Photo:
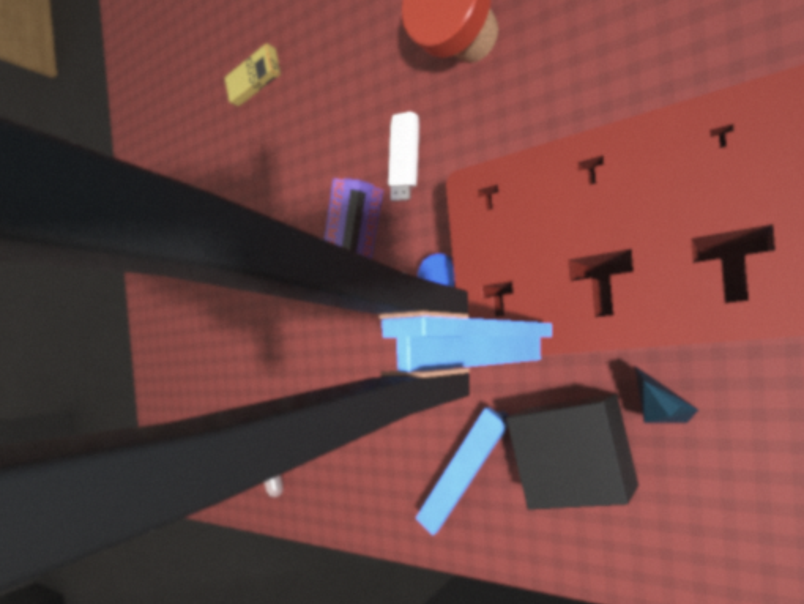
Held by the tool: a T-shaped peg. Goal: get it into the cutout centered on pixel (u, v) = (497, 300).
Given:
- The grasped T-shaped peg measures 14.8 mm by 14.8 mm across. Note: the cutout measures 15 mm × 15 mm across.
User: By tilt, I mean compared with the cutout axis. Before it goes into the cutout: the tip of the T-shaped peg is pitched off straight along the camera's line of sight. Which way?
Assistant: Toward the lens
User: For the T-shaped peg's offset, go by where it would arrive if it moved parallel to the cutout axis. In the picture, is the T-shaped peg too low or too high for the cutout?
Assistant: It's too low in the picture.
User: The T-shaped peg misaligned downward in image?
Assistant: Yes
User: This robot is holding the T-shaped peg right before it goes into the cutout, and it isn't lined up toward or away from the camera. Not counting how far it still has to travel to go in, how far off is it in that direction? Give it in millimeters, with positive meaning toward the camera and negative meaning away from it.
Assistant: +21.6 mm
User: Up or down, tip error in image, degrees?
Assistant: Down 2°
